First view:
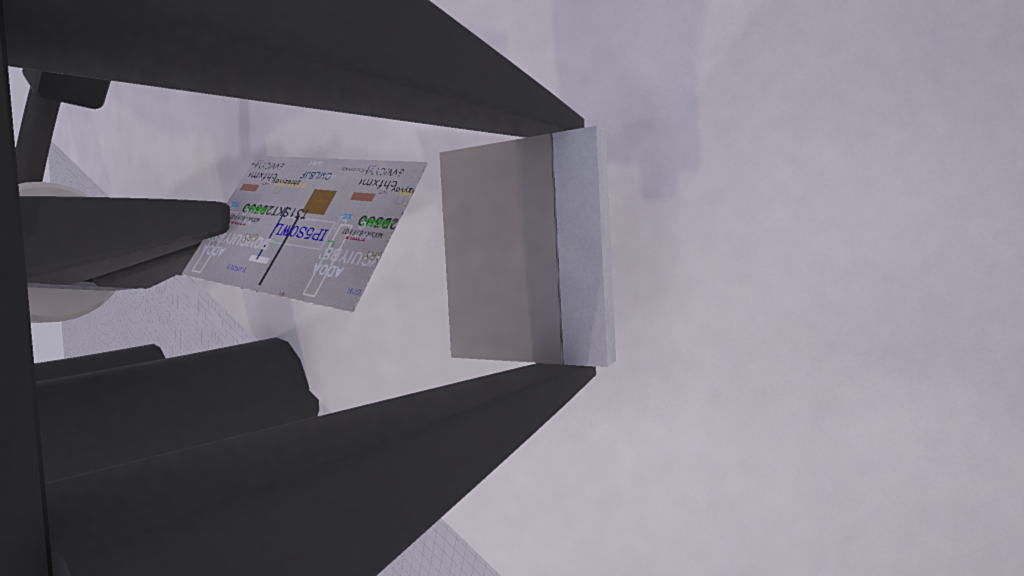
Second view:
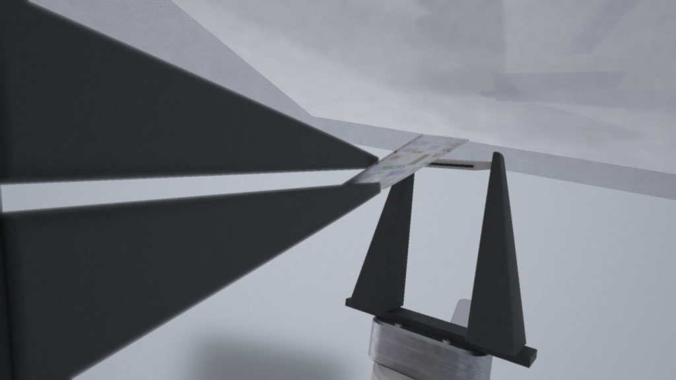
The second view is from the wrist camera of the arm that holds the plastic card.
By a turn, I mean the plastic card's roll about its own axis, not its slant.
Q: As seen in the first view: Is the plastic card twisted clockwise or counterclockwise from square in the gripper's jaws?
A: Clockwise

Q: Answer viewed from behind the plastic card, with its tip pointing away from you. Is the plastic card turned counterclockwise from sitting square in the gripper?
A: Yes

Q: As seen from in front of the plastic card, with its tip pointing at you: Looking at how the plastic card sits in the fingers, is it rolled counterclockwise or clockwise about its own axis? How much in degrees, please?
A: Clockwise, 26°

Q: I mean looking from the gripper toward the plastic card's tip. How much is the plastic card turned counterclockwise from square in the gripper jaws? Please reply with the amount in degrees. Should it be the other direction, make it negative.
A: 26
